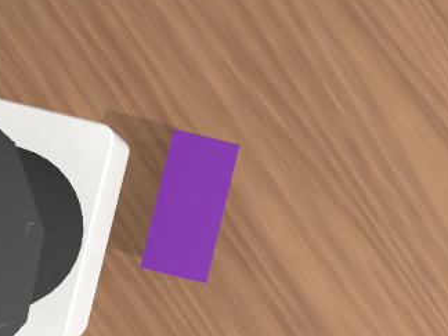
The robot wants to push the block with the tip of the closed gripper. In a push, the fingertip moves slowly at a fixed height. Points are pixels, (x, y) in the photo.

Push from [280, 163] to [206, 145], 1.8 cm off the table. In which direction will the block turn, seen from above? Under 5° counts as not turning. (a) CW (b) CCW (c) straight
b
